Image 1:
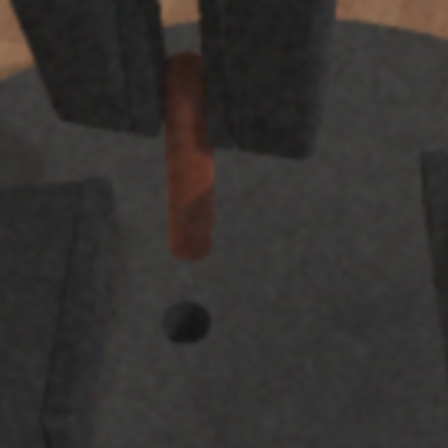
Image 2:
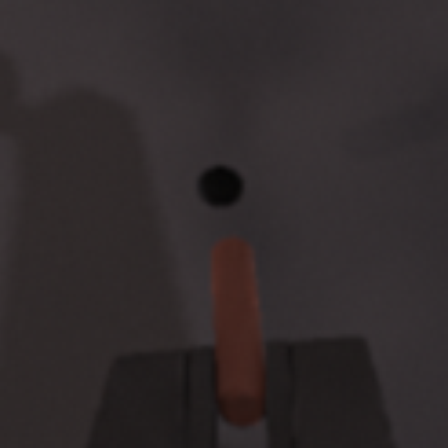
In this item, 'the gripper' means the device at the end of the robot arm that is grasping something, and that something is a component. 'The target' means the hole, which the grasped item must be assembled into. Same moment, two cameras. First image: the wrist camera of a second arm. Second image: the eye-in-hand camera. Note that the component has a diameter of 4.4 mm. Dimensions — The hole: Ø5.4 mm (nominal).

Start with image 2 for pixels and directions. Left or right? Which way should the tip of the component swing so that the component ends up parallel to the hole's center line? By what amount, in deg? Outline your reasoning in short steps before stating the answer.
Tip at [231, 253]
20 mm back along its center line: [240, 364]
If it were straight, that would be at [229, 367]
The difference has a component of 10.2 px right
At about 11.3 px/mm, that's 10.2 / 11.3 = 0.9 mm
Its back end leans asin(0.9 / 20) = 3° that way, so its tip points left
So: right, 3 degrees
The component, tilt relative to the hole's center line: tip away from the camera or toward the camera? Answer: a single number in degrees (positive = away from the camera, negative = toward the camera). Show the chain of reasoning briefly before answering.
Tip at [231, 253]
20 mm back along its center line: [240, 364]
If it were straight, that would be at [229, 367]
The difference has a component of 2.7 px toward the camera
At about 9.33 px/mm, that's 2.7 / 9.33 = 0.3 mm
Its back end leans asin(0.3 / 20) = 1° that way, so its tip points away from the camera
So: 1
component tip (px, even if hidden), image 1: [190, 245]
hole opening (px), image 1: [186, 323]
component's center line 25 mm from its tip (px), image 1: [188, 80]
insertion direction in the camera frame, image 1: [0.00, 0.58, 0.82]
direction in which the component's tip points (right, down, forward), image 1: [-0.04, 0.58, 0.82]
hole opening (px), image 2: [220, 186]
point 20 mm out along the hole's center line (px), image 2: [217, 278]
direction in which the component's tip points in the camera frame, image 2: [-0.05, -0.57, 0.82]
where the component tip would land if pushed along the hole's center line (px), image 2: [232, 185]
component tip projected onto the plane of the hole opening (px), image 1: [198, 325]
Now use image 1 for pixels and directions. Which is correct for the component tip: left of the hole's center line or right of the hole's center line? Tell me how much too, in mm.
right, 1.3 mm
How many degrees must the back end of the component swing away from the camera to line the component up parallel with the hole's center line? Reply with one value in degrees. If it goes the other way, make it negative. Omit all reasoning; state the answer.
0
